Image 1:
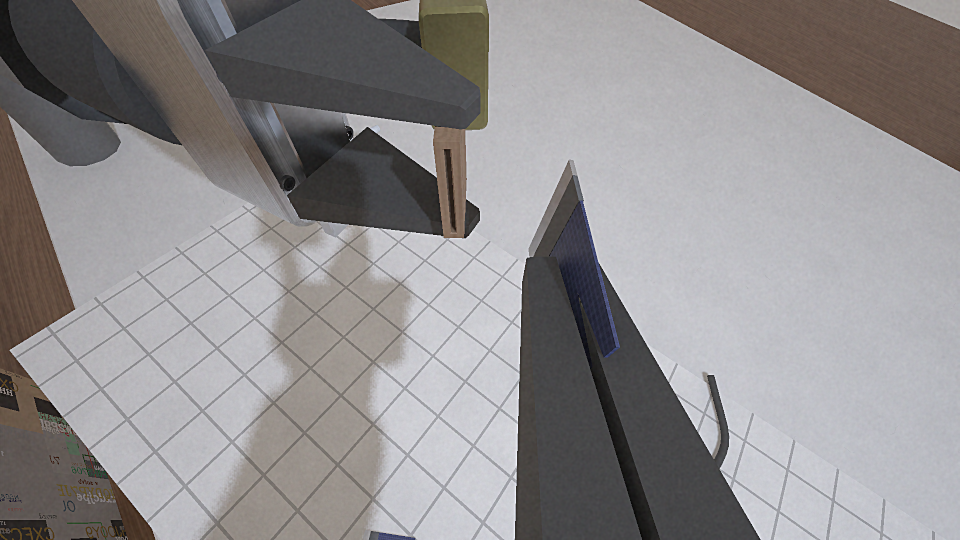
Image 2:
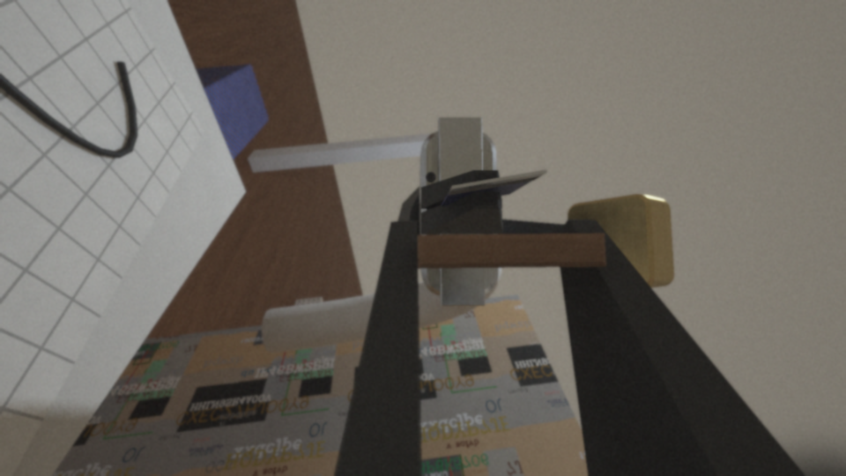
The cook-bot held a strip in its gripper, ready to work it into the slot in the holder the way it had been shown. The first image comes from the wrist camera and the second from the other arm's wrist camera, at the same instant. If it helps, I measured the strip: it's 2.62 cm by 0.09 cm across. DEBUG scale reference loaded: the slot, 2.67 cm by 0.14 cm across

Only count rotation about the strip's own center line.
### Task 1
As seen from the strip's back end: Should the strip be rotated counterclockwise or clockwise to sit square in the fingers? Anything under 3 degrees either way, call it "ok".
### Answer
Counterclockwise
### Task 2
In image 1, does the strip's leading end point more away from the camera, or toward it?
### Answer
Away
